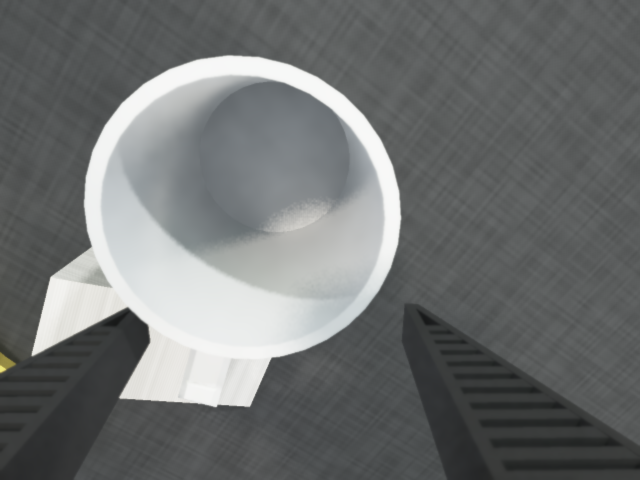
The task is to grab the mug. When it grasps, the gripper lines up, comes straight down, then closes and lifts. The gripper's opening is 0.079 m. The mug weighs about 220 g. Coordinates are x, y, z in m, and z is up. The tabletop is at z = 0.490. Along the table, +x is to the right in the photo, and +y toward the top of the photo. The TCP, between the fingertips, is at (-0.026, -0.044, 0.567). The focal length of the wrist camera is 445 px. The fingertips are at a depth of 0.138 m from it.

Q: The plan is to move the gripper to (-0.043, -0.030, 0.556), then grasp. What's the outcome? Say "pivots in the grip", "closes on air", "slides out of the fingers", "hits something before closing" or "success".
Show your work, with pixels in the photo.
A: Open fingertips: (101, 270) and (347, 270)
Their height above the table: 0.066 m
Way in: a finger hits the mug at (370, 297).
Answer: hits something before closing
